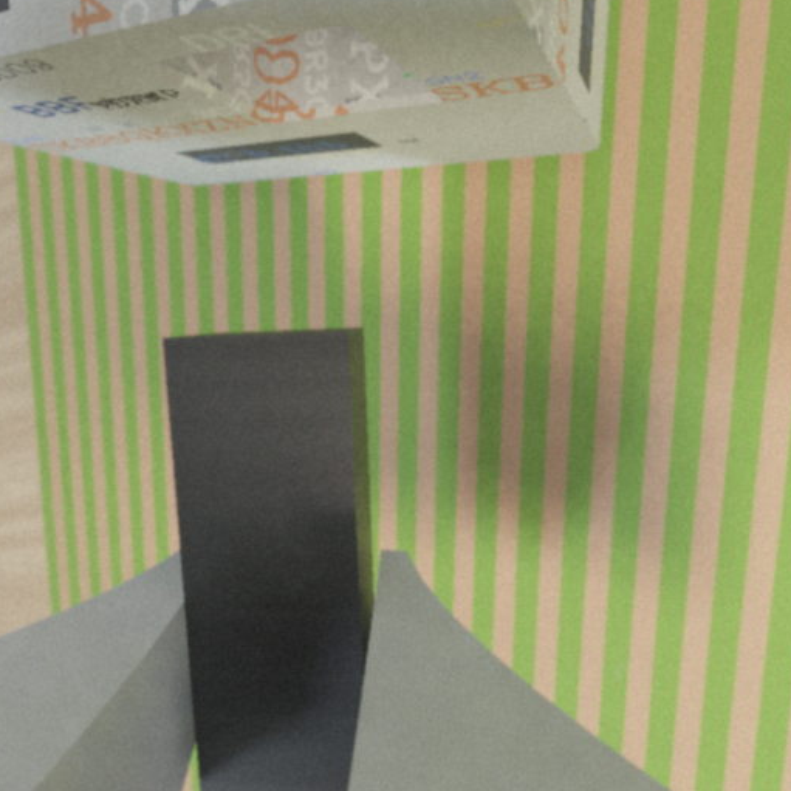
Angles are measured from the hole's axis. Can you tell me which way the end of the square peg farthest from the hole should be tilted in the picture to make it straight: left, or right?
Left
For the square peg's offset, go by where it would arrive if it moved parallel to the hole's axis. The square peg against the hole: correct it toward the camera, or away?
toward the camera
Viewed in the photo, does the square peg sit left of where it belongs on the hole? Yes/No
Yes
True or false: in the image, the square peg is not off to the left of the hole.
False
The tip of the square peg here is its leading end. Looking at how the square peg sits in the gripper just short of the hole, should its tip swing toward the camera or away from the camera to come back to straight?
Its tip should swing 2° toward the camera.
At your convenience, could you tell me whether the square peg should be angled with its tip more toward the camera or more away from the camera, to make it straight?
Toward
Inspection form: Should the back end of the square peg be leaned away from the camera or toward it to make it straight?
The back end should be leaned 2° away from the camera.
